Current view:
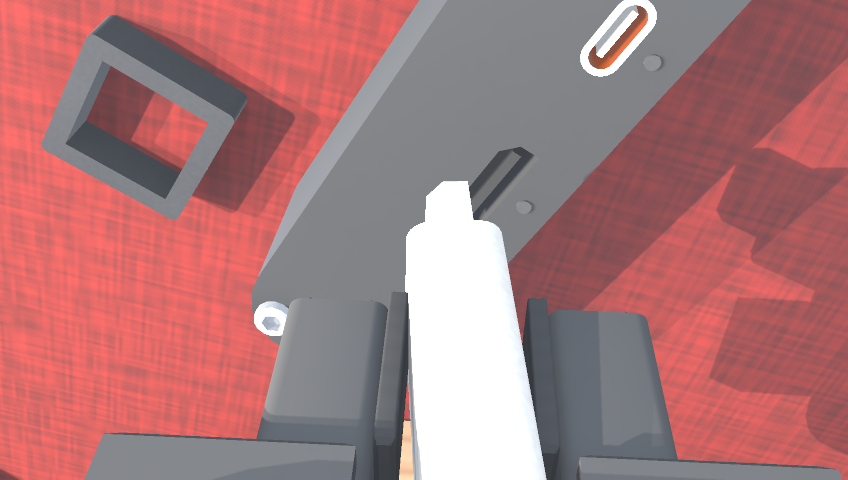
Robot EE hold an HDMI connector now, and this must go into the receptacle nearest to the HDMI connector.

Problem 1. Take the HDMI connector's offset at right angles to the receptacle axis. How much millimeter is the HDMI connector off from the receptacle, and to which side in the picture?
5 mm to the left

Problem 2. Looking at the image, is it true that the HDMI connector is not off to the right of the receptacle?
Yes

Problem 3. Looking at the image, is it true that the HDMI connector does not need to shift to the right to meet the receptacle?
No

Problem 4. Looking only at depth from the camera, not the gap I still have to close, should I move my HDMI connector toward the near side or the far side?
Toward the far side.

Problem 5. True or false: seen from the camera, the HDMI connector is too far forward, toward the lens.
True

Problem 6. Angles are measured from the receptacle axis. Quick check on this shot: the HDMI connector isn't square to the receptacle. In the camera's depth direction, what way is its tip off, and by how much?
Toward the camera, 6°

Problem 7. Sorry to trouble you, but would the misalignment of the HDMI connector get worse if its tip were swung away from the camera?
No

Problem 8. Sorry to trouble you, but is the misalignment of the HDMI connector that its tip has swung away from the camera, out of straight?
No

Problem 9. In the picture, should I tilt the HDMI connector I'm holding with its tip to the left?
No

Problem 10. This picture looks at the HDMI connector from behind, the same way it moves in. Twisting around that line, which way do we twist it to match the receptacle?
Clockwise.
